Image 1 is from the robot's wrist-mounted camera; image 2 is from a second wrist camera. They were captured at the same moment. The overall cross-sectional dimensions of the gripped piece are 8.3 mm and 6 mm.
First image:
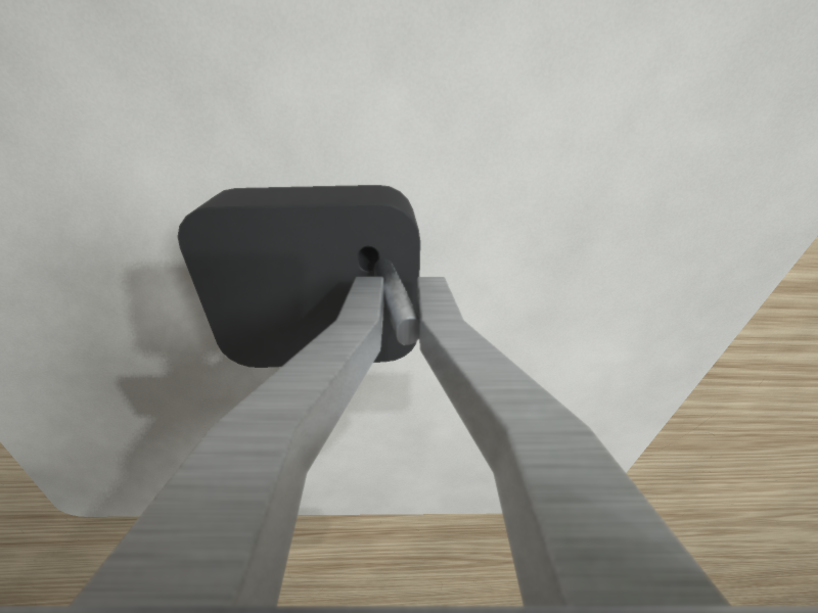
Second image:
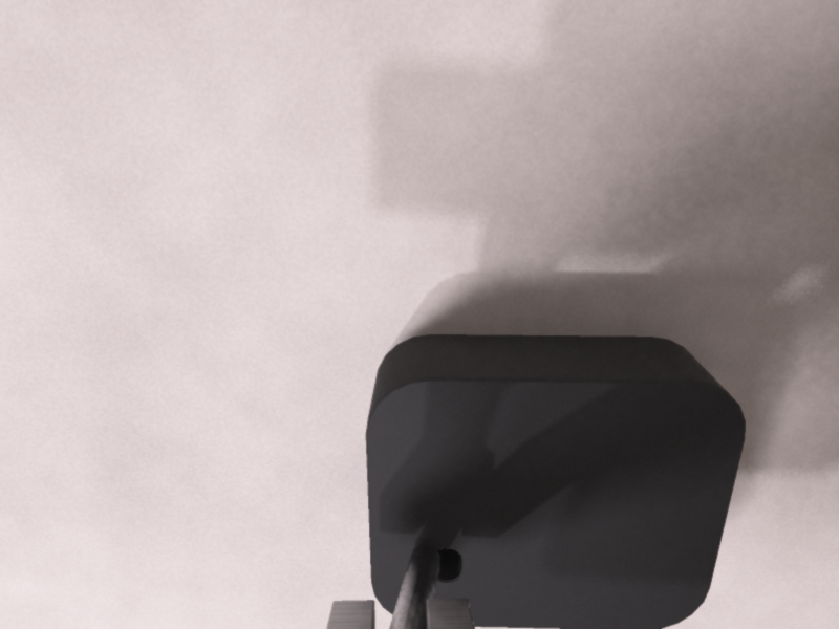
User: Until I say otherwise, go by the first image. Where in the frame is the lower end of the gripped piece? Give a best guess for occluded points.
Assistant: (383, 270)
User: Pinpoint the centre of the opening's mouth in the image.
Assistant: (368, 259)
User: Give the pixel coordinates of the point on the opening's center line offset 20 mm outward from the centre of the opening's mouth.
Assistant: (366, 293)
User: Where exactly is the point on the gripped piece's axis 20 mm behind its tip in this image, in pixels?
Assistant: (398, 304)
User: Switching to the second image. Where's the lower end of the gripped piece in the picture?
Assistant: (425, 560)
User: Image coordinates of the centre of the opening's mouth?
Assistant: (447, 565)
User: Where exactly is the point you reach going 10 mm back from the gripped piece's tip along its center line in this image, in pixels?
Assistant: (415, 598)
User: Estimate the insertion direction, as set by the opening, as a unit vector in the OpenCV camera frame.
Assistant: [0.02, -0.36, 0.93]
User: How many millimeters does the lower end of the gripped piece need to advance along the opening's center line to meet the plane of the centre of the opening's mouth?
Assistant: 1.6 mm
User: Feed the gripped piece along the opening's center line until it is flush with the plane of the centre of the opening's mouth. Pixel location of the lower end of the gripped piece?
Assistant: (426, 554)
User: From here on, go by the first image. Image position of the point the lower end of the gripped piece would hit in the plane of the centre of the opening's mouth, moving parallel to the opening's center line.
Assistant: (383, 267)
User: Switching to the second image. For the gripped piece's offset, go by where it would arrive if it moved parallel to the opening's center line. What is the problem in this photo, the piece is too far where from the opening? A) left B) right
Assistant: A
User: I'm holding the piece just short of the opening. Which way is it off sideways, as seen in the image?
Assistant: Left.
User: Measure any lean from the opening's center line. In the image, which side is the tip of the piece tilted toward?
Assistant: Right
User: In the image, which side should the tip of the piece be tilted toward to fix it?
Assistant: Left
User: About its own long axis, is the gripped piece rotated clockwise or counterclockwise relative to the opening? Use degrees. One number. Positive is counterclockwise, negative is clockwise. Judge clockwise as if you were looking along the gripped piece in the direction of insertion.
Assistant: -1
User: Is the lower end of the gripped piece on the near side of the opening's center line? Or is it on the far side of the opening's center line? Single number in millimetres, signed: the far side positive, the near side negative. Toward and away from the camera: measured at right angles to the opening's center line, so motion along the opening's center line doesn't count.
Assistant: -3.1
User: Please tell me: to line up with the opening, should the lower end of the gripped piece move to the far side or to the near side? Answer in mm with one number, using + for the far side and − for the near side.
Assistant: +3.1
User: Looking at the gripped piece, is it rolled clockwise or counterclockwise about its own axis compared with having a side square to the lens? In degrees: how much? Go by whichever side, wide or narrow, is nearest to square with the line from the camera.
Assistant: 11° counterclockwise
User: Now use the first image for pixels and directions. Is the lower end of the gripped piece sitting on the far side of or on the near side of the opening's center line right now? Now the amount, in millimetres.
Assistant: 2.8 mm to the far side
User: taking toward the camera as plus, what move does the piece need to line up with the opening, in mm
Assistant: +2.8 mm
